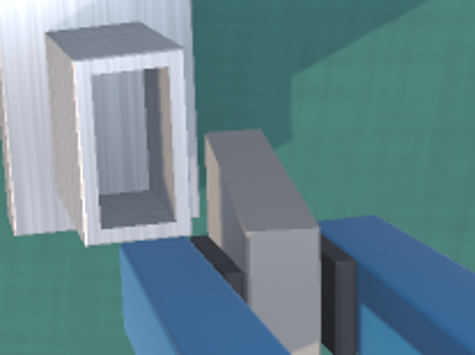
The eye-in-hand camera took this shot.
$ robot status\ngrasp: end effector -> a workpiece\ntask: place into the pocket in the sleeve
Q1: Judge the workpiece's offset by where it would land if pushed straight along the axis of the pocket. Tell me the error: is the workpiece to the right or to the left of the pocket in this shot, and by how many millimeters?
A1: To the right, 5.6 millimeters

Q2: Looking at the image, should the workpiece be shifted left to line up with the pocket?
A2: Yes

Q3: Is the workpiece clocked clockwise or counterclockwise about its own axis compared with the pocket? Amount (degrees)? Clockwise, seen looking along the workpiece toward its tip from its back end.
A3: 0 degrees

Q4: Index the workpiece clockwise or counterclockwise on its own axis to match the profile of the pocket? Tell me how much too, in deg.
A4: 0 degrees

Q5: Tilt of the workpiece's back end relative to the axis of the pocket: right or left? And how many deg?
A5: left, 9 degrees

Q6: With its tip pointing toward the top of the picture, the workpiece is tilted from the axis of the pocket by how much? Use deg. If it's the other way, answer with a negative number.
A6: 3

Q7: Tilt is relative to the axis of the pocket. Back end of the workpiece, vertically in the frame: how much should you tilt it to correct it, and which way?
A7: 3°, up

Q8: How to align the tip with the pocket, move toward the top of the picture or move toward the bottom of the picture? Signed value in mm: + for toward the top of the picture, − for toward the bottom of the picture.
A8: -1.8

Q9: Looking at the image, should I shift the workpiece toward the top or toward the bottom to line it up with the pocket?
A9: Shift it toward the bottom of the image.

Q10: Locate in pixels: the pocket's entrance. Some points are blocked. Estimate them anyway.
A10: (134, 149)

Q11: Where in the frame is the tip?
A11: (234, 206)

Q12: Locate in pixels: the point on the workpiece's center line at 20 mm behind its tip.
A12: (254, 254)

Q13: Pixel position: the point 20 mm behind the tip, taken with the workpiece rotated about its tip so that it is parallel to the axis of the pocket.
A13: (278, 248)

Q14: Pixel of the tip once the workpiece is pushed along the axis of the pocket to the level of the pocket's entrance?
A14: (165, 140)
